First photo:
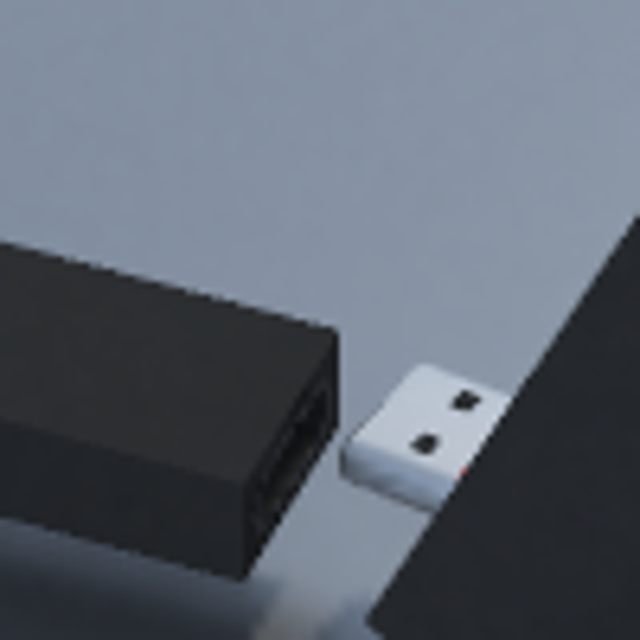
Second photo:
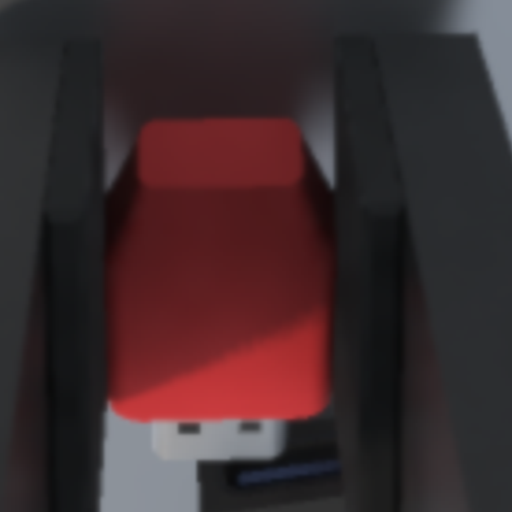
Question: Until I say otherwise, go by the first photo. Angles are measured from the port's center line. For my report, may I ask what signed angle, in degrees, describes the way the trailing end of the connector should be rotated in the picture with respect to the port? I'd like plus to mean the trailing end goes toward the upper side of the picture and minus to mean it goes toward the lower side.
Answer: +6°

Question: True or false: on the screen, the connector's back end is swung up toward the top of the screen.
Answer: False

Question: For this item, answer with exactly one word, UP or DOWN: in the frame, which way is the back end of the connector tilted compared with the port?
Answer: DOWN

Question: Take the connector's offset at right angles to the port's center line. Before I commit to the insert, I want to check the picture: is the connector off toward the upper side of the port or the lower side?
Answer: It's off toward the upper side in the picture.

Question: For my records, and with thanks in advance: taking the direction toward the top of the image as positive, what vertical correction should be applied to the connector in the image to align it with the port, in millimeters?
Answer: -3 mm

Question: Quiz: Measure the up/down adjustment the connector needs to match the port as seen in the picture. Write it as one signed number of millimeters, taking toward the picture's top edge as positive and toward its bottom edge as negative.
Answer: -3 mm

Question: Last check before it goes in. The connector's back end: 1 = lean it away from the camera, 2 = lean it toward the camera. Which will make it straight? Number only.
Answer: 1

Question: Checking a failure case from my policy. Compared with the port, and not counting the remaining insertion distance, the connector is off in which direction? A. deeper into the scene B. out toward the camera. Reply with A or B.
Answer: A

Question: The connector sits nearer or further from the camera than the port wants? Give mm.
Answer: Further, 3 mm.

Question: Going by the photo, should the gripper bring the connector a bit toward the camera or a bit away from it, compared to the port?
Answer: A bit toward the camera, 3 mm.
